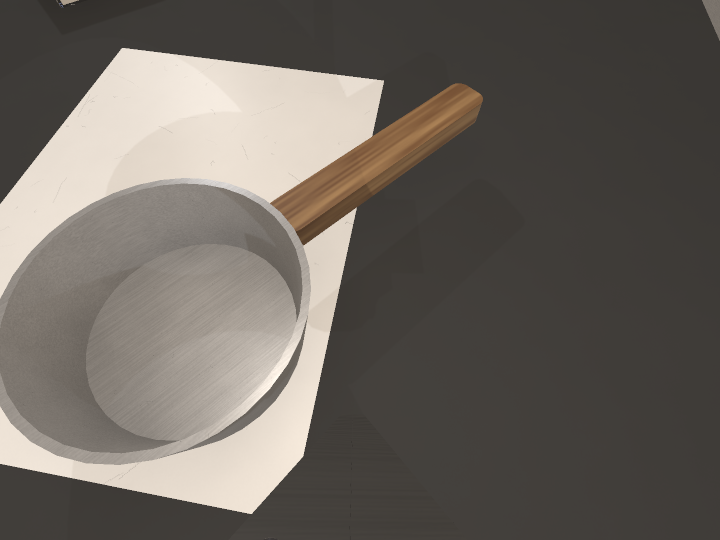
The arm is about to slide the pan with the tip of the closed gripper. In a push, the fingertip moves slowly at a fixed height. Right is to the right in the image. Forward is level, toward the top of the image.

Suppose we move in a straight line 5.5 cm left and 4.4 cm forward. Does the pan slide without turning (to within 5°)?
Yes
